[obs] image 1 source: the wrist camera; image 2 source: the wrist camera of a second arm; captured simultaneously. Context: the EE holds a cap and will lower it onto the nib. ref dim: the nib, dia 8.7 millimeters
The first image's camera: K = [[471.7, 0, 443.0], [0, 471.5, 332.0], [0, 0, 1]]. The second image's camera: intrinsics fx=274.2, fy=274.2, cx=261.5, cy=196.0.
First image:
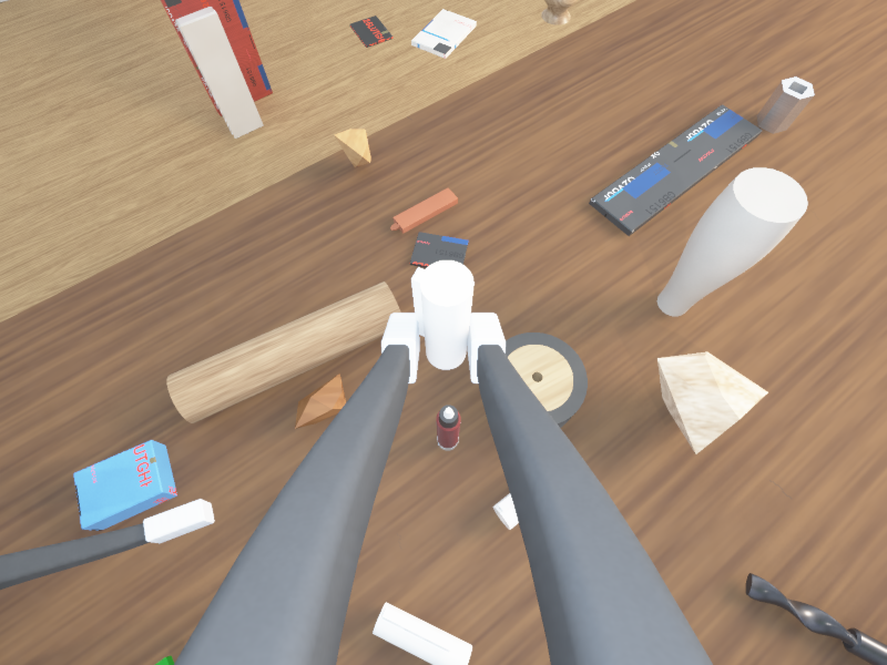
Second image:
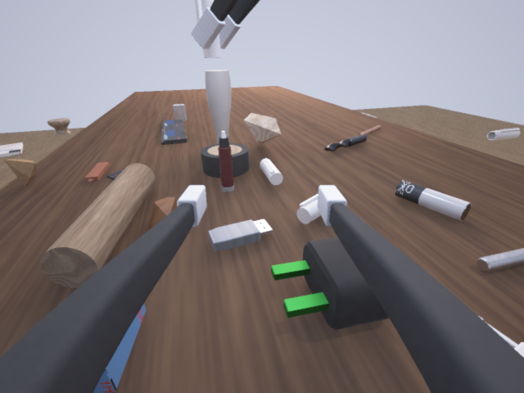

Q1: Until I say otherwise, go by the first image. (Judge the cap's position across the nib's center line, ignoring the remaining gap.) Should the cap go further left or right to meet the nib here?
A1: right
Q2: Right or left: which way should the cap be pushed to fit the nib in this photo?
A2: It should be pushed to the right.
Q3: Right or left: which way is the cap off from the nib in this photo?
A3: It's off to the left.
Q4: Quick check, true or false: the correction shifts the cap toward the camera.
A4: True
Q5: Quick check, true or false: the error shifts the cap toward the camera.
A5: False
